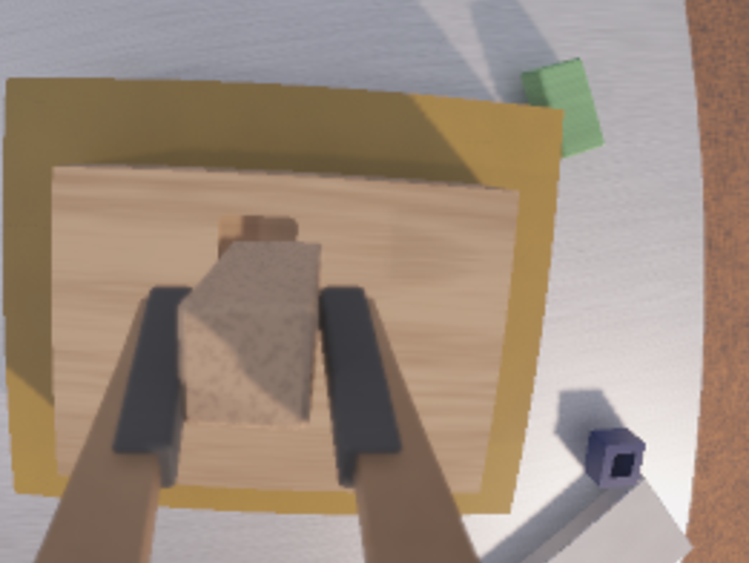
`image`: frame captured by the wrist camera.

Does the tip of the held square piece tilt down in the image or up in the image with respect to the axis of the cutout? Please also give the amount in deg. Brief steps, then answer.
Tip at [277, 284]
30 mm back along its center line: [258, 332]
If it were straight, that would be at [283, 324]
The difference has a component of 8.5 px down in the image
At about 6.56 px/mm, that's 8.5 / 6.56 = 1.3 mm
Its tail end leans asin(1.3 / 30) = 2° that way, so its tip points up in the image
Answer: 2° up
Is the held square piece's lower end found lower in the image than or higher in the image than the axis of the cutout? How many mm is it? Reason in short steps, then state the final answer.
Tip at [277, 284], cutout at [256, 255]
Gap along the axis ≈ 33.4 mm
Pushed straight in, it lands at [273, 257]
Its miss has a component of 1.6 px down in the image
Scale that way ≈ 4.21 px/mm
Offset = 1.6 / 4.21 = 0.4 mm
Answer: 0.4 mm lower
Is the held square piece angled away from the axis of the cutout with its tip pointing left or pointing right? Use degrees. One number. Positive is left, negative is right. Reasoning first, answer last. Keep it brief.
Tip at [277, 284]
30 mm back along its center line: [258, 332]
If it were straight, that would be at [283, 324]
The difference has a component of 24.7 px left
At about 6.78 px/mm, that's 24.7 / 6.78 = 3.6 mm
Its tail end leans asin(3.6 / 30) = 7° that way, so its tip points right
Answer: -7
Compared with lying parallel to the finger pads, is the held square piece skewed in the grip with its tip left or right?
Right
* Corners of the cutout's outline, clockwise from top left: [218, 213], [298, 217], [294, 296], [214, 292]
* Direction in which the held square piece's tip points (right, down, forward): [0.12, -0.22, 0.97]
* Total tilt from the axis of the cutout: 7°
